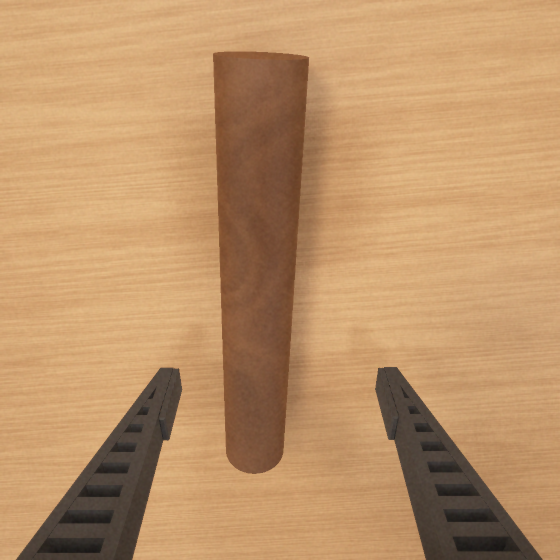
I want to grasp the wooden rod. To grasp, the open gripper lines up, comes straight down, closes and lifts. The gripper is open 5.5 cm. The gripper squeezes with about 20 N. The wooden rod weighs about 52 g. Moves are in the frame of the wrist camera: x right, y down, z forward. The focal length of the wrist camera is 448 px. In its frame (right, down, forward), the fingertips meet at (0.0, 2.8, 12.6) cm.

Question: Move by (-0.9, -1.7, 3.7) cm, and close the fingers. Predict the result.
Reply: It's held firmly, and lifts cleanly.

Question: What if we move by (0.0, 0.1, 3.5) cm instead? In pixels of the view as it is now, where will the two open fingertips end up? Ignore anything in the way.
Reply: (202, 359) and (355, 359)
